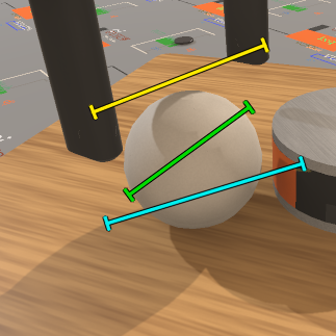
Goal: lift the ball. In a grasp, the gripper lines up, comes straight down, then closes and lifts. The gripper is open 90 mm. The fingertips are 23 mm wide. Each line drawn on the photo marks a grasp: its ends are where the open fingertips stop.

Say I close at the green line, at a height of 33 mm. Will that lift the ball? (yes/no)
yes
